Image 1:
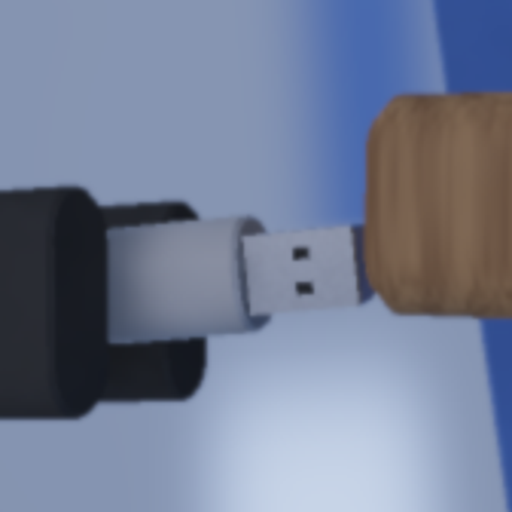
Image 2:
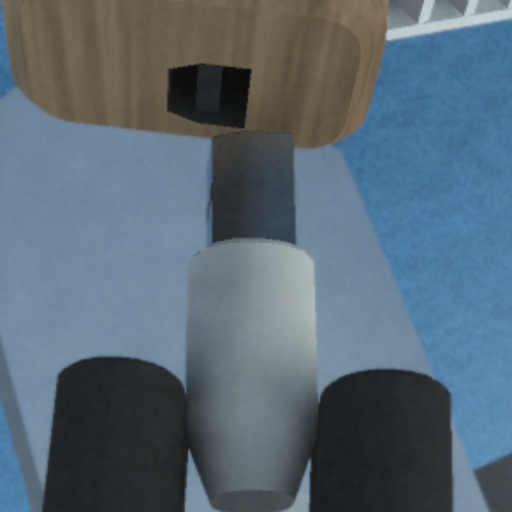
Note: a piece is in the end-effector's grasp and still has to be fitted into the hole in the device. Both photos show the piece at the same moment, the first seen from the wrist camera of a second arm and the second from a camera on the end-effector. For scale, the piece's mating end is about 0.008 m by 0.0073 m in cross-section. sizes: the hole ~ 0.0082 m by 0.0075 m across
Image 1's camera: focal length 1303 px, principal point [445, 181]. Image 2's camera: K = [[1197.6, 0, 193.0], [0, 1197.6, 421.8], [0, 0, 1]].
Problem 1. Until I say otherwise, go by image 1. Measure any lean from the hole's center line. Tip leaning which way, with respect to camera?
Away from the camera.
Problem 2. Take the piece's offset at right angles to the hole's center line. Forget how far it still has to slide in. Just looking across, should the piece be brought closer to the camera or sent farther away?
farther away
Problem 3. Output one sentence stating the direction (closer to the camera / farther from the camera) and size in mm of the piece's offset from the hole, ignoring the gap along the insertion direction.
The piece is 4.2 mm closer to the camera.
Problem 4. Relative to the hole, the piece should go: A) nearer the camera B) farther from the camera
B
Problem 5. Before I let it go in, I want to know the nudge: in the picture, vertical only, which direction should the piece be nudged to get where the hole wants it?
Up
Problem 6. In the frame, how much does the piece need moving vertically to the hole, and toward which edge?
3.6 mm, toward the top edge
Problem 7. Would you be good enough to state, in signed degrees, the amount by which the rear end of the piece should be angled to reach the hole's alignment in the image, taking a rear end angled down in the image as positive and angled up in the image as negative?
-6°
